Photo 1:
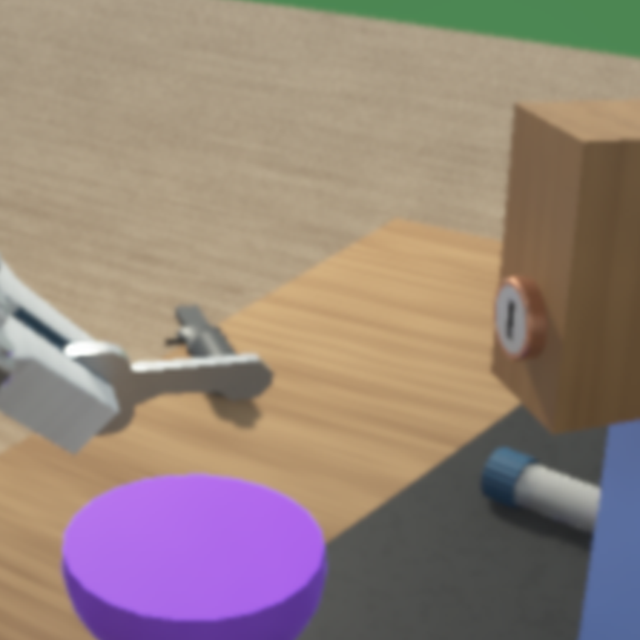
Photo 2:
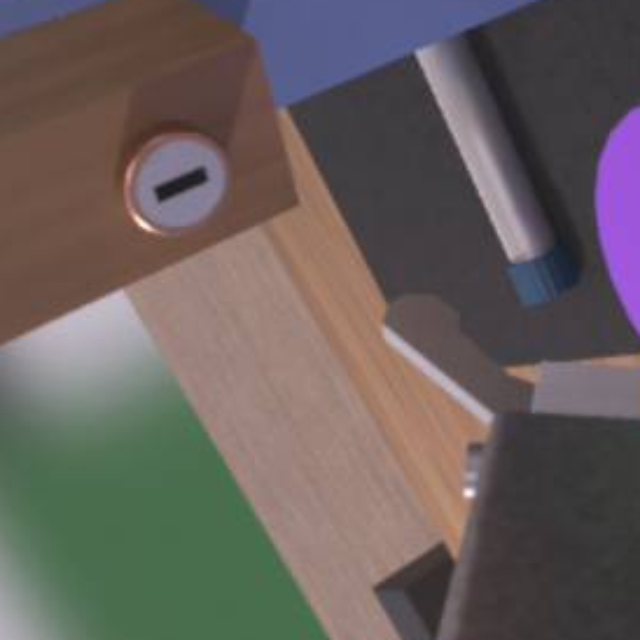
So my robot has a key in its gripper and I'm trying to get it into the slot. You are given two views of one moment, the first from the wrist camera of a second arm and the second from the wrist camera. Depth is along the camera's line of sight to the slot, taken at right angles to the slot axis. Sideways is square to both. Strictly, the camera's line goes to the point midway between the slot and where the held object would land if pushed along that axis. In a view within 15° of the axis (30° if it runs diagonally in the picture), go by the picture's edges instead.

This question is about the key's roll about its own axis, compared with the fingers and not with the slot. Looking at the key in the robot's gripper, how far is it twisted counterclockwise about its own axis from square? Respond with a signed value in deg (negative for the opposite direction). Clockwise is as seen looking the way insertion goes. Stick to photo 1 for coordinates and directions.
7.8

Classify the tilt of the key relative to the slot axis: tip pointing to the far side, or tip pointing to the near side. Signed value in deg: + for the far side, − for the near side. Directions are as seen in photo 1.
0.0

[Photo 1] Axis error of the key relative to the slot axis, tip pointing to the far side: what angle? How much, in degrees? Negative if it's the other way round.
0.0

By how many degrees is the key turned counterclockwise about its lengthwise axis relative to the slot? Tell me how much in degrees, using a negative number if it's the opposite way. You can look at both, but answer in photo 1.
-0.9

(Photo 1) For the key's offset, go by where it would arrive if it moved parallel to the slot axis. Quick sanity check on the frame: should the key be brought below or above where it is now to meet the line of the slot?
Above

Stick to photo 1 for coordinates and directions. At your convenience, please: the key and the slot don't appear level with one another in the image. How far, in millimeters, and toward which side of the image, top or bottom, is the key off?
Toward the bottom, 6.4 mm

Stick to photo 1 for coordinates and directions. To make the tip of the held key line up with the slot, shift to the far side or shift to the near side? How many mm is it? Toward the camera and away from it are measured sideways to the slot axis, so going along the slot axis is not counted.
1.7 mm to the near side

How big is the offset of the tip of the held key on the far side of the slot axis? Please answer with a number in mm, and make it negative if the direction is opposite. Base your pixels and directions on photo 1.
1.7
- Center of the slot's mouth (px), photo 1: (510, 319)
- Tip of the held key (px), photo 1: (271, 375)
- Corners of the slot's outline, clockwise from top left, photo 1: (509, 297), (515, 303), (511, 341), (506, 336)
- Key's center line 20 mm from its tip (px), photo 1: (175, 383)
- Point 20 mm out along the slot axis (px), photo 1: (425, 328)
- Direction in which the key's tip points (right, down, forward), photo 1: [0.91, -0.03, 0.41]
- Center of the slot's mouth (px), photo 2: (181, 184)
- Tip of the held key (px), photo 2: (398, 306)
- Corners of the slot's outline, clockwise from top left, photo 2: (152, 187), (204, 165), (209, 180), (158, 203)
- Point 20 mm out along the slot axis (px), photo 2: (240, 234)
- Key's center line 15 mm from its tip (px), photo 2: (464, 358)
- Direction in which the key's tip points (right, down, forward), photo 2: [-0.64, -0.48, 0.60]
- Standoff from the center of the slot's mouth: 53.7 mm
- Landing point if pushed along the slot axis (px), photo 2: (215, 161)
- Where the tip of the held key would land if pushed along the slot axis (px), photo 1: (510, 349)
